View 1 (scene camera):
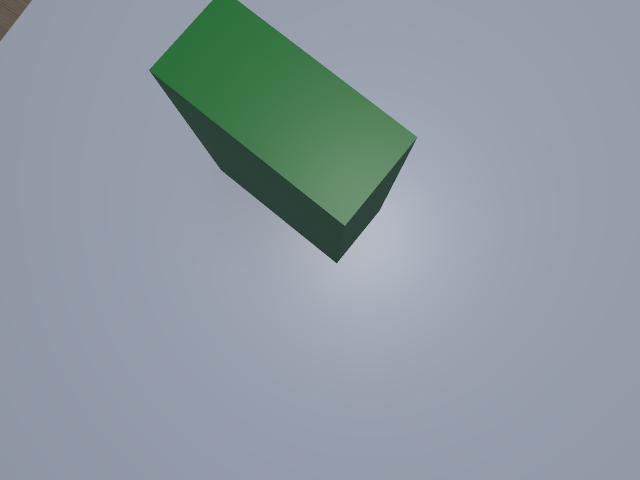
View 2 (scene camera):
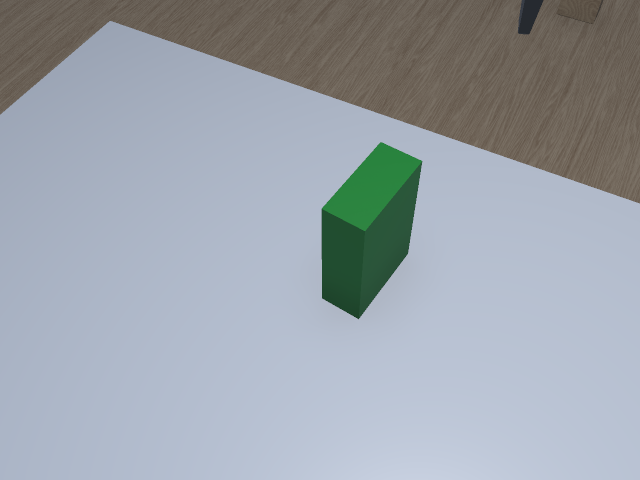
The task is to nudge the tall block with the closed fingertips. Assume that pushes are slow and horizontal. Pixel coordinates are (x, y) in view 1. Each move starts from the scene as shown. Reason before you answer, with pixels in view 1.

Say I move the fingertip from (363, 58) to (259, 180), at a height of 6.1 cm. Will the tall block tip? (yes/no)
Center of mass: (292, 158)
The push is 6.1 cm up, and the edge of the base is 1.5 cm past the center of mass.
Tipping takes table friction over about 0.2, and most tables have more.
Answer: yes

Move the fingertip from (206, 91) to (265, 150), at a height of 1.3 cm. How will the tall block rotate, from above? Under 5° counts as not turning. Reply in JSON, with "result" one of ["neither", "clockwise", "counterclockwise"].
Center of mass: (292, 158)
The line of the push goes through the center of mass.
That leaves almost no lever to turn it.
Answer: {"result": "neither"}

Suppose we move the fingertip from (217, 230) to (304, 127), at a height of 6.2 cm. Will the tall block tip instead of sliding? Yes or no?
Center of mass: (292, 158)
The push is 6.2 cm up, and the edge of the base is 1.5 cm past the center of mass.
Tipping takes table friction over about 0.2, and most tables have more.
Answer: Yes
